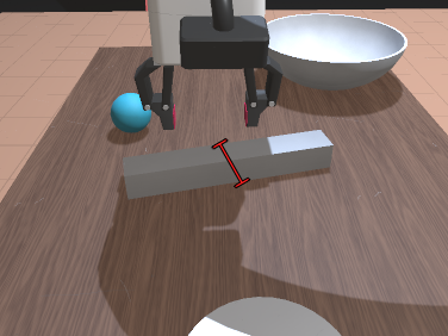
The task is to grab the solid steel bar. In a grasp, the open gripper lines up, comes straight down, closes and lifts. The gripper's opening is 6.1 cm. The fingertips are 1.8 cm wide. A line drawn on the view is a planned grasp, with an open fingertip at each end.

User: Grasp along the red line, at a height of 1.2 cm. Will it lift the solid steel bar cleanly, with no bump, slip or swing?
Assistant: Yes
